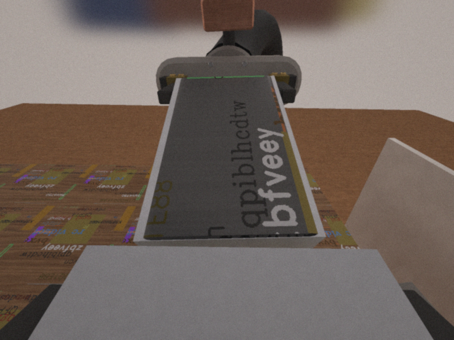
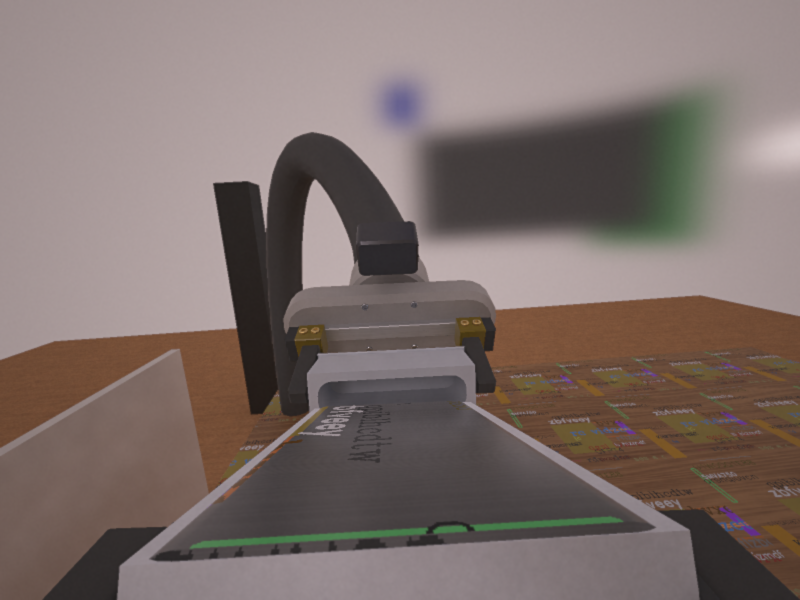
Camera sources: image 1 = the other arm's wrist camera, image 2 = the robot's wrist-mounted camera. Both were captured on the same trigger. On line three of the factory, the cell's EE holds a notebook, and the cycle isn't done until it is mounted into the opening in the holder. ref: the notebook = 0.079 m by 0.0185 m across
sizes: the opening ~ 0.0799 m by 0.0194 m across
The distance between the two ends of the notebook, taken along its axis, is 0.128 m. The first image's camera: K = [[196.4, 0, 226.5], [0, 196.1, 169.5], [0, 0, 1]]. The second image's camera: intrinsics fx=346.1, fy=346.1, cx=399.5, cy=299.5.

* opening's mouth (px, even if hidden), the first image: [230, 269]
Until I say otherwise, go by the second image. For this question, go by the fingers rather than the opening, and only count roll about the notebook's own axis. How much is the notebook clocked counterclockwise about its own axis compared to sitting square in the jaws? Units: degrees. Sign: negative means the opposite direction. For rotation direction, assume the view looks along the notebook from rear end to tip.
0
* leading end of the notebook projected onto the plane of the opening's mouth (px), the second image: [392, 410]
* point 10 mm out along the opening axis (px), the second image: [392, 403]
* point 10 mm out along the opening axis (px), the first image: [230, 243]
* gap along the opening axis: 14.2 mm
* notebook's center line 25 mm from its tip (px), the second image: [394, 434]
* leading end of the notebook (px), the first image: [230, 245]
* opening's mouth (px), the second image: [392, 395]
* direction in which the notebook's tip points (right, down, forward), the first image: [0.02, 0.80, -0.60]
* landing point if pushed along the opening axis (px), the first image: [230, 279]
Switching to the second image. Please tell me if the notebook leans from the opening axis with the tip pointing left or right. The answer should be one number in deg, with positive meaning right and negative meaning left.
-1
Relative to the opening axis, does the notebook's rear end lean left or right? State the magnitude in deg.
1 deg right
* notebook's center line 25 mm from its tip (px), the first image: [229, 195]
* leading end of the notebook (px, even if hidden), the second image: [392, 422]
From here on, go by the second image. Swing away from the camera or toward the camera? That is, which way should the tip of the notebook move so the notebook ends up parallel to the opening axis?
toward
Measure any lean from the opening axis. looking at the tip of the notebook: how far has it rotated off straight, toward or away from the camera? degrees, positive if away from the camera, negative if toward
+15°
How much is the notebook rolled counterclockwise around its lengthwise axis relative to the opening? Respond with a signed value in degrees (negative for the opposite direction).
-1
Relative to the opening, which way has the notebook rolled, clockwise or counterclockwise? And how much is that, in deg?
1 deg clockwise
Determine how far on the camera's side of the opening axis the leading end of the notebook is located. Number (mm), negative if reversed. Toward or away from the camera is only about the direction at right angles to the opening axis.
-8.0
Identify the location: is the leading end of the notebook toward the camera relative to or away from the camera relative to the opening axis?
away
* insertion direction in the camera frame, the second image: [-0.02, -0.11, 0.99]
